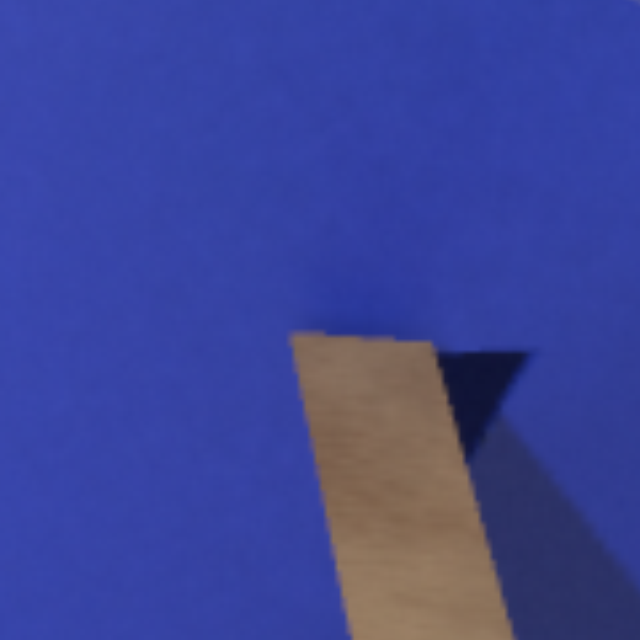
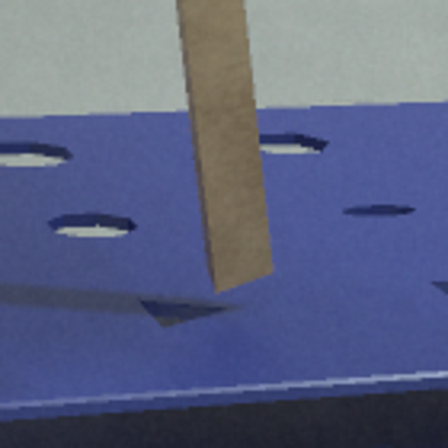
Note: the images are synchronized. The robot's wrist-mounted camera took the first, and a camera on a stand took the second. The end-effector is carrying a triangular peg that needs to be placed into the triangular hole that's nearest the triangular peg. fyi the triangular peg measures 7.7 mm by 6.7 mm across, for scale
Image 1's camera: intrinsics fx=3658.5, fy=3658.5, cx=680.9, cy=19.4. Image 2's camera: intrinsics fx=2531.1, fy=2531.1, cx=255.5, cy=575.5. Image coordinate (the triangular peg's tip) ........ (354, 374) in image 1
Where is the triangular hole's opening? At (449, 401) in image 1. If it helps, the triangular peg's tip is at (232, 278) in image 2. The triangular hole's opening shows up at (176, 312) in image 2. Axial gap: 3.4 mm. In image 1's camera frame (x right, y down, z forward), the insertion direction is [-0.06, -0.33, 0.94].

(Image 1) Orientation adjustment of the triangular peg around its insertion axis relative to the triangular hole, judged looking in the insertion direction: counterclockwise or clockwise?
counterclockwise
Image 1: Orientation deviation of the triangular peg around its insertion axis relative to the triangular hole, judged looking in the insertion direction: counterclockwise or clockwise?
clockwise
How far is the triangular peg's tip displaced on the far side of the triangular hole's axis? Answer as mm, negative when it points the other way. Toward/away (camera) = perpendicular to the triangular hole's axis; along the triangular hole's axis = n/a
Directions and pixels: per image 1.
-3.1
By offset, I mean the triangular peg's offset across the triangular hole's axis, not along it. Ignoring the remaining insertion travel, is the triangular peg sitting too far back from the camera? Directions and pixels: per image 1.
No.
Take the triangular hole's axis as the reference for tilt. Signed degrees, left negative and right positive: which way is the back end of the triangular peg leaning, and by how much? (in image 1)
+8°
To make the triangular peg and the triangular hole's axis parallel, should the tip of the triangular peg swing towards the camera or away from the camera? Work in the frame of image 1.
Away
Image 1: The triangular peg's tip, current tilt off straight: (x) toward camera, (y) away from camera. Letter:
x
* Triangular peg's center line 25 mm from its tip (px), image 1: (413, 628)
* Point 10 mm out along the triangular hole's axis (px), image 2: (179, 220)
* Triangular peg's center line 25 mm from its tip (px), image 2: (206, 47)
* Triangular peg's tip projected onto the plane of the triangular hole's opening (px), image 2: (231, 309)
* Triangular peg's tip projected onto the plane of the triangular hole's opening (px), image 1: (356, 347)
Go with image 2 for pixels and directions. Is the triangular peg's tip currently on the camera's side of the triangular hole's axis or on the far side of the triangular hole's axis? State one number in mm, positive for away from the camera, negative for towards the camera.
+1.4
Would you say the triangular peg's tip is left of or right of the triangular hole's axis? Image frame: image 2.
Right
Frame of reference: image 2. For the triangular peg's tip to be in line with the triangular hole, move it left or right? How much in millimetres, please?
Left, 5.8 mm
